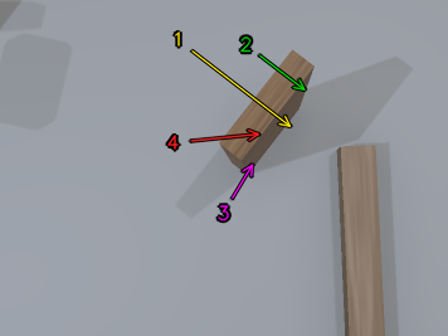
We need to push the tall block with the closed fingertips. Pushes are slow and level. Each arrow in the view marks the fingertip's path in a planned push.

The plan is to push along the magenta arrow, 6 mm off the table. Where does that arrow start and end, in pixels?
From (232, 198) to (252, 165)

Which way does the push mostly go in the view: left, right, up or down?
up

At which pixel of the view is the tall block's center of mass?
(266, 123)

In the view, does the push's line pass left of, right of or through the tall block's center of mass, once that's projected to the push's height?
Through it

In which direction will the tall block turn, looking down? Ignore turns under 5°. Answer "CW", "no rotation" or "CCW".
no rotation
